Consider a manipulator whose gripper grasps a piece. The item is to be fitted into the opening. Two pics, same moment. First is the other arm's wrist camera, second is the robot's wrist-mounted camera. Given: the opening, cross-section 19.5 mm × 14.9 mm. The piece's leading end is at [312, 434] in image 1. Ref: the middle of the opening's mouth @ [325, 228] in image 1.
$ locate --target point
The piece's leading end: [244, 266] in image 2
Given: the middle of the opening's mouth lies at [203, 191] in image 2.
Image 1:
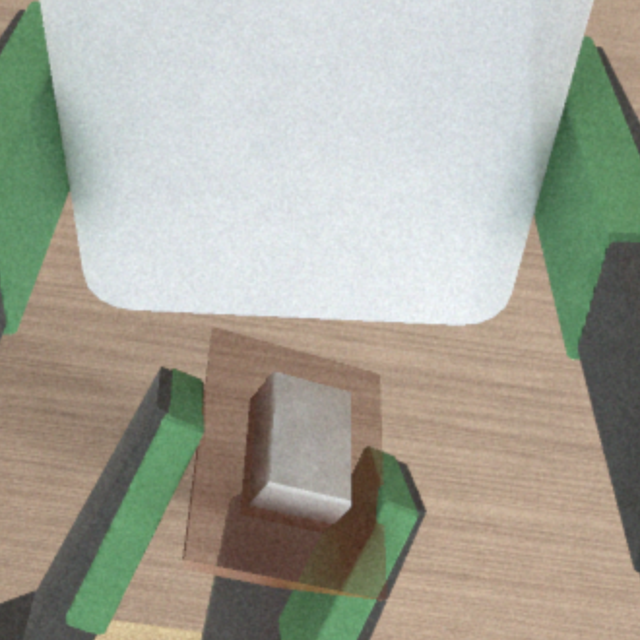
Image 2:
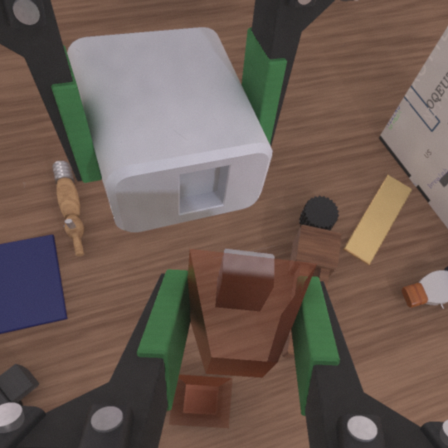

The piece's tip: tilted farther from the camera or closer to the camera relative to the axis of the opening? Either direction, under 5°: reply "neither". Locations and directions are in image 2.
Farther
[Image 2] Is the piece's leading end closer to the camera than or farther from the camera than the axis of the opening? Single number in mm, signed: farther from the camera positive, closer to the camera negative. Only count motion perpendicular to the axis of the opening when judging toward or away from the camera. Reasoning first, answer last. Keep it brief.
Image 2: tip at [244, 266], opening at [203, 191]
Image 1: tip at [312, 434], opening at [325, 228]
Let g be the gap along the axis, d the offset away from image 2's camera, and s the offset to the right in image 2
s ≈ 2.9 mm
In image 2 it looks 21.4 mm out along the axis: 0.83 g + 0.56 d - 0.01 s = 21.4
In image 1 it looks 28.1 mm out along the axis: 0.67 g - 0.72 d + 0.19 s = 28.1
Solving: g = 31.7 mm, d = -8.7 mm
Answer: -8.7
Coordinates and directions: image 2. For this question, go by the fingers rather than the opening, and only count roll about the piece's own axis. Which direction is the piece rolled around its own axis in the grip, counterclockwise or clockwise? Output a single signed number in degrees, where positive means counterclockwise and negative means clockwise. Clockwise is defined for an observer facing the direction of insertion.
-8
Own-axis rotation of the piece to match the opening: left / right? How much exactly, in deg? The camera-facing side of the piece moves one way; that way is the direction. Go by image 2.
1° left
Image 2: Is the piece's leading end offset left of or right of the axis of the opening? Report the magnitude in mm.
2.9 mm right
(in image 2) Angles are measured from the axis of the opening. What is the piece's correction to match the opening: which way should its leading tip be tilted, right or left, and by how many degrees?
Left, 22 degrees
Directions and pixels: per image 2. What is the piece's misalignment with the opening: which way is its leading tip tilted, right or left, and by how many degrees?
Right, 22 degrees
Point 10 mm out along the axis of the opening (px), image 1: [320, 280]
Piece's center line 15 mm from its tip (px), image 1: [268, 482]
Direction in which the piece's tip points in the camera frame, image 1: [0.46, -0.68, -0.56]
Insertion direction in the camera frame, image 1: [0.08, -0.77, -0.63]
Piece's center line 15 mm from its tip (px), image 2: [241, 319]
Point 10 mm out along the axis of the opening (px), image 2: [213, 218]
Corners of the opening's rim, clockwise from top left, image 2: [179, 175], [229, 165], [223, 205], [180, 214]
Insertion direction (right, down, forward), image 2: [-0.36, -0.88, 0.31]
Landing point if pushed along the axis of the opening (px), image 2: [206, 171]
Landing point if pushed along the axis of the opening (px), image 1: [325, 287]
